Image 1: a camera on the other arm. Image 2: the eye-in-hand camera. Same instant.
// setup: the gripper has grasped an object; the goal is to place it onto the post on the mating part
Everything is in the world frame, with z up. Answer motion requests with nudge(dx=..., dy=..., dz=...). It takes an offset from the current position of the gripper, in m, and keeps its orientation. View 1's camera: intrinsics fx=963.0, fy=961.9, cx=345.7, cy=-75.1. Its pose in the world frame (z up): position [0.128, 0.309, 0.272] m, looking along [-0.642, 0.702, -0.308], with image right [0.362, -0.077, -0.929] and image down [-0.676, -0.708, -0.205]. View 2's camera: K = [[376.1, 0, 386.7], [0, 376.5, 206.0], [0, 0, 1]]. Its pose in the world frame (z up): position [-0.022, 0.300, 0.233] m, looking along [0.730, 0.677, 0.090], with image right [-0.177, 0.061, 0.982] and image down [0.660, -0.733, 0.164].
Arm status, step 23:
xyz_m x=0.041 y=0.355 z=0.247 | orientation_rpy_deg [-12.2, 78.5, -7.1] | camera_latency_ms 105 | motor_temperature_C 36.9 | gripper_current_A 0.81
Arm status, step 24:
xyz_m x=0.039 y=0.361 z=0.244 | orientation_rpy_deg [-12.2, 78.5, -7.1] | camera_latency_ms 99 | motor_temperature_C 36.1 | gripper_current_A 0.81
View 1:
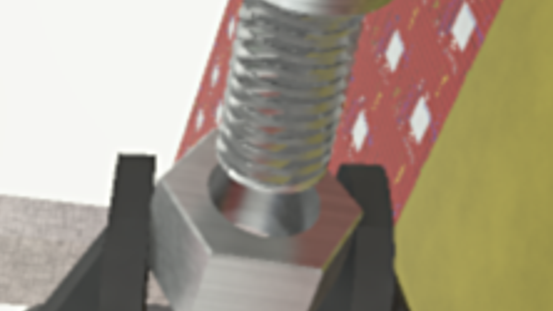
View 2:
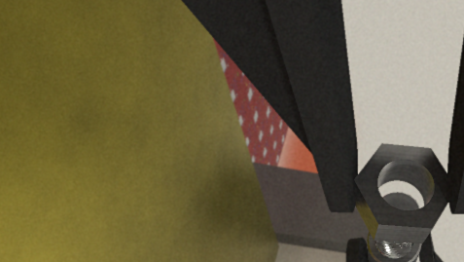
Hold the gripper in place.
nudge(dx=0.000, dy=0.000, dz=0.000)
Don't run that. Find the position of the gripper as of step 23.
x=0.041 y=0.355 z=0.247
